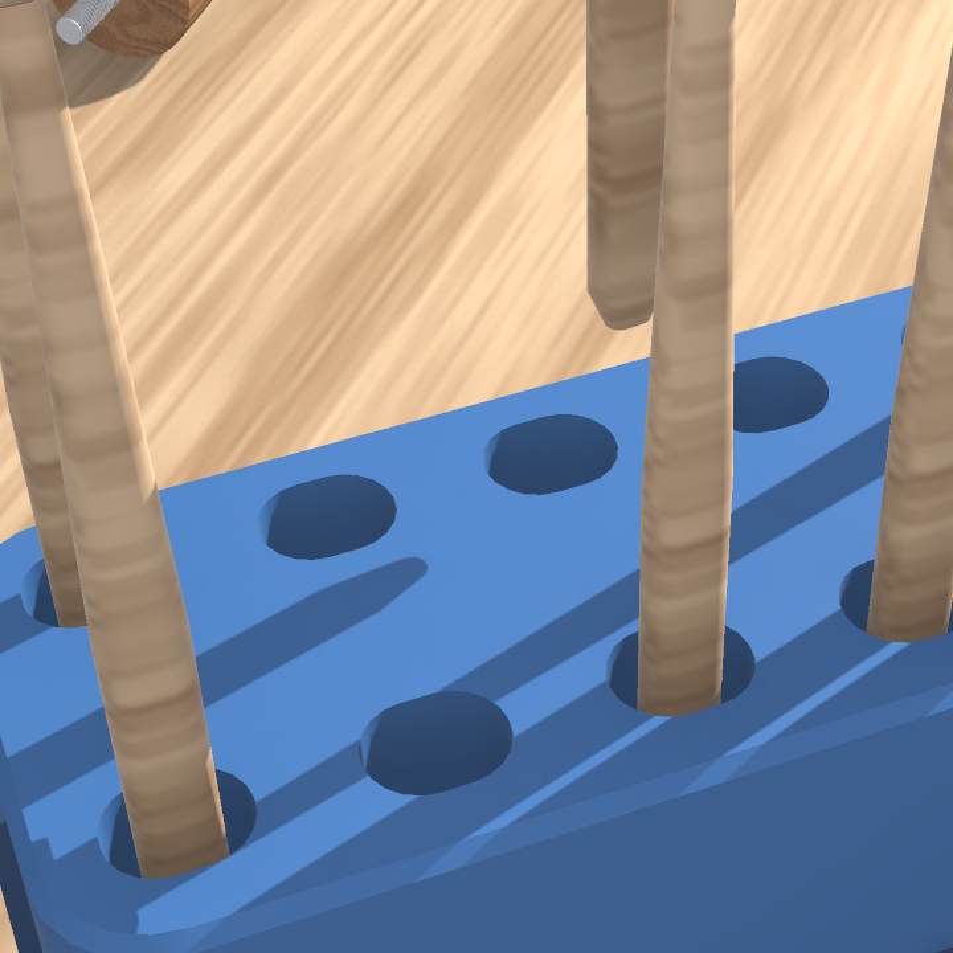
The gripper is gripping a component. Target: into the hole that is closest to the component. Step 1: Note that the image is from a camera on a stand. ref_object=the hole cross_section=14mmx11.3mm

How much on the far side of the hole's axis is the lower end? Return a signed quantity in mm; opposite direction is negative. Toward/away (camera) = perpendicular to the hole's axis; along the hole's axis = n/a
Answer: 0.5
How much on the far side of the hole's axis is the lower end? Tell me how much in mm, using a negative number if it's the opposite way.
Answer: 0.5
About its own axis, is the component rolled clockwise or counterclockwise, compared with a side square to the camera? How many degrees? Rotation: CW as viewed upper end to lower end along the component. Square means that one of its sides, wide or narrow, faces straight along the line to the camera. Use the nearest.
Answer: 28° counterclockwise
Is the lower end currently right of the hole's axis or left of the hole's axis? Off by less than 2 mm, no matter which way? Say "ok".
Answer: right
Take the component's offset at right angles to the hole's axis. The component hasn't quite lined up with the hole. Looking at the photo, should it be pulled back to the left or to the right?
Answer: It should be pulled back to the left.
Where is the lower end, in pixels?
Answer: [627, 317]
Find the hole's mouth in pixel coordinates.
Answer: [550, 453]
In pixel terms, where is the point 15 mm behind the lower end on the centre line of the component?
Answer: [628, 190]
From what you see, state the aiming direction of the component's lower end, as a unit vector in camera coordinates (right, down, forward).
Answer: [0.04, 0.74, 0.67]
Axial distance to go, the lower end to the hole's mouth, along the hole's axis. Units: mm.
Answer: 17.3 mm
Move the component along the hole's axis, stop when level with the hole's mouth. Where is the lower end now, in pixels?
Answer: [625, 449]
